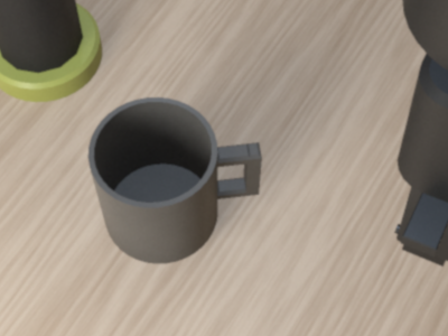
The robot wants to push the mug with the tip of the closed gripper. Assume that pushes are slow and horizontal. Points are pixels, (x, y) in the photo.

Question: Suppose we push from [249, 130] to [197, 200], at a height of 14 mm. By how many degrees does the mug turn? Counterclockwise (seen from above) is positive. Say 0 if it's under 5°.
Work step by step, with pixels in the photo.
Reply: In the photo, it goes mostly down.
The center of mass is at [166, 186]. Projected to the push's height, it's at [168, 201].
The push's line passes right of the center of mass.
Pushing down, right of the center of mass, turns it clockwise.
Answer: -9
